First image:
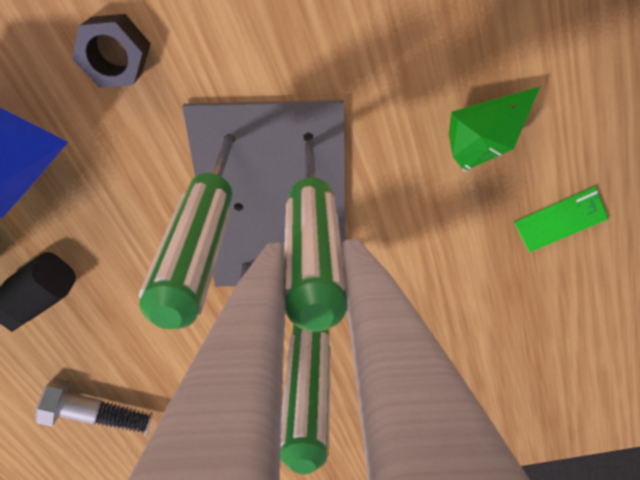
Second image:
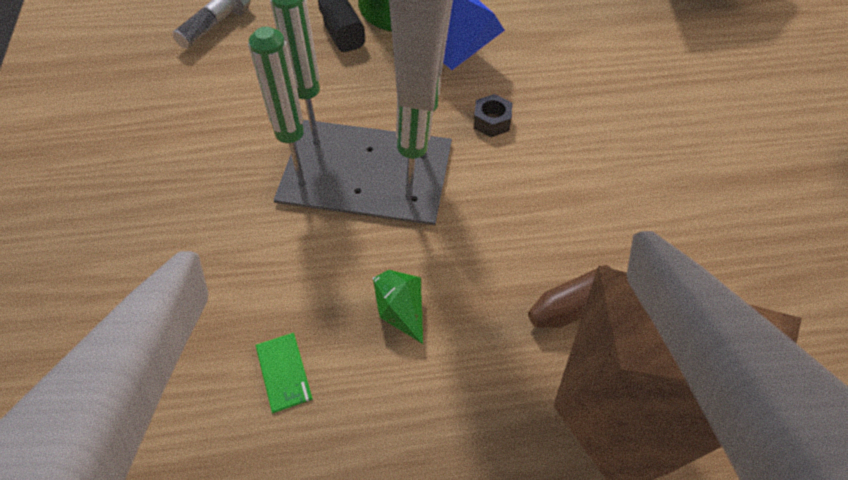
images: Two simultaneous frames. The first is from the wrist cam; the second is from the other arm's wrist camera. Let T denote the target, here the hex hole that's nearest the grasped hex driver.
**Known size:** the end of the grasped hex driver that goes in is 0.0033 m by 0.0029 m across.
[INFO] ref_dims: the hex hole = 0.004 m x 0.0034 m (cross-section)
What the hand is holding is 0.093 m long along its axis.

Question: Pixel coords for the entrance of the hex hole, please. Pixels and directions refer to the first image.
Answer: (308, 137)

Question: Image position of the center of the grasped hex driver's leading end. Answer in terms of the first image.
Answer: (309, 145)

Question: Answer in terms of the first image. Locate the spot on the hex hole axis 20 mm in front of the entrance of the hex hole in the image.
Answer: (305, 165)

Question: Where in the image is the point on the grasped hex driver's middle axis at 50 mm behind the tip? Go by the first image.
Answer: (312, 215)

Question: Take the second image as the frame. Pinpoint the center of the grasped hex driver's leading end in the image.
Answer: (408, 197)

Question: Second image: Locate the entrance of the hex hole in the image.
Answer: (414, 198)

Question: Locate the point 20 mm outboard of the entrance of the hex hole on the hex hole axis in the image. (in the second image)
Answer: (413, 171)

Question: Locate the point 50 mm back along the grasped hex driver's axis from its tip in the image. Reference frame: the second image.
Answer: (413, 131)

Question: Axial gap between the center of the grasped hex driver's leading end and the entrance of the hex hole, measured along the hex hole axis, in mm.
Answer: 0 mm

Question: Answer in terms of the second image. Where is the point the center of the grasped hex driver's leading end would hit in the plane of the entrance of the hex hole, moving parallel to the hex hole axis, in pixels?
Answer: (408, 198)

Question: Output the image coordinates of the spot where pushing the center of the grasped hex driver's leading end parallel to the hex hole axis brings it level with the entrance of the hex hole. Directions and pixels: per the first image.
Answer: (309, 144)

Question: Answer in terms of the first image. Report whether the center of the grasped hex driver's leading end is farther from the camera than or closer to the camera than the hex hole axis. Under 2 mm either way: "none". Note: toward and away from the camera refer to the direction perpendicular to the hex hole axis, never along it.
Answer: farther

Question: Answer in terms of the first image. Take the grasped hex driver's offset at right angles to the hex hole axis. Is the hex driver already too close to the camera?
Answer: No

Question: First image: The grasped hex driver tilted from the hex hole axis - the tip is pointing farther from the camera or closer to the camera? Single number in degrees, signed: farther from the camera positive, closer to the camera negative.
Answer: 4.5

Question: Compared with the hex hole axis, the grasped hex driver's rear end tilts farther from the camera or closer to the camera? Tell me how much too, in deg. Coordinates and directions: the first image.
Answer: closer, 4.5°

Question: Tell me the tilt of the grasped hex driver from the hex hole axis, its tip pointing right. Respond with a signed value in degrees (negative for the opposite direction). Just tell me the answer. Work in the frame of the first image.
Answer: -3.1

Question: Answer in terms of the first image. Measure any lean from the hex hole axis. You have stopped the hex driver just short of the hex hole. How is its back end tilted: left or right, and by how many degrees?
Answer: Right, 3.1°

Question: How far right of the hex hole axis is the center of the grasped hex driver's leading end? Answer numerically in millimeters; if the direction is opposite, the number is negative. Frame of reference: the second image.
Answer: -3

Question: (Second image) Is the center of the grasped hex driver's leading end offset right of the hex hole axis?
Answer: no
